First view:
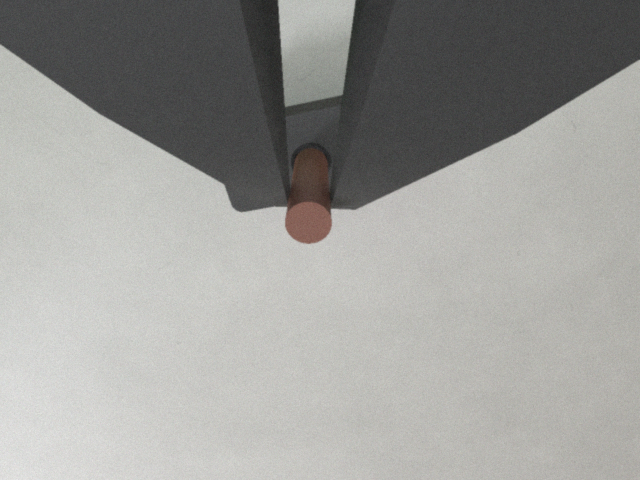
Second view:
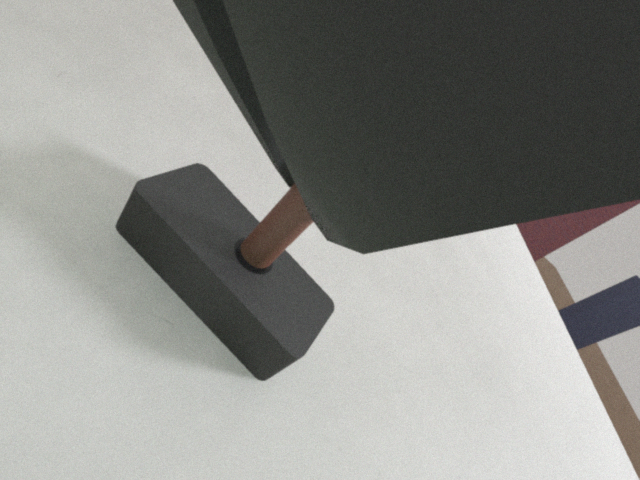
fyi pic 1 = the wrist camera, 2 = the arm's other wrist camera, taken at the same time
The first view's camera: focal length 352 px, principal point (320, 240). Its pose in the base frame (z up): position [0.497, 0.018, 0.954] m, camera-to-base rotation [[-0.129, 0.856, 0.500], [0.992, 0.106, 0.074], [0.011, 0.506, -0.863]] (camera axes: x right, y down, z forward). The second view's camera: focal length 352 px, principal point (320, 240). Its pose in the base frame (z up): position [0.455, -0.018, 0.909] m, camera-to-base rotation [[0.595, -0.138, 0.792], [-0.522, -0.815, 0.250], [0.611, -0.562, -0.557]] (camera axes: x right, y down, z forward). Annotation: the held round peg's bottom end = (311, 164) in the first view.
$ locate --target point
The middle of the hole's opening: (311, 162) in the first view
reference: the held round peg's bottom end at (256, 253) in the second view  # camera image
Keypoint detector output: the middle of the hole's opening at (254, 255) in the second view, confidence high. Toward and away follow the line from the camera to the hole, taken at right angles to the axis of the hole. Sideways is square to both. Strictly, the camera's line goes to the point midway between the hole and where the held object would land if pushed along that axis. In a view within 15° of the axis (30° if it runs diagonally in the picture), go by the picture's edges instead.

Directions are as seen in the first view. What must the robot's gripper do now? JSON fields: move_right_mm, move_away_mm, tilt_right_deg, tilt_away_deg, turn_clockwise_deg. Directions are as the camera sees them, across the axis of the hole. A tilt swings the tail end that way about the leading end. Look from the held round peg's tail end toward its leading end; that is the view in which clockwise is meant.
{"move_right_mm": 0.0, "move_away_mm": 0.0, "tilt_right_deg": 0, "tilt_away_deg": 0, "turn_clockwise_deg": 0}
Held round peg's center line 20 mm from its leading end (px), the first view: (310, 183)
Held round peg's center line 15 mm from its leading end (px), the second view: (279, 229)
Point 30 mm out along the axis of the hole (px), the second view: (303, 203)
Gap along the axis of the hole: 1.5 mm
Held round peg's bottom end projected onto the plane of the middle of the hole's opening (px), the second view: (254, 255)
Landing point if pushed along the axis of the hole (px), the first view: (311, 163)
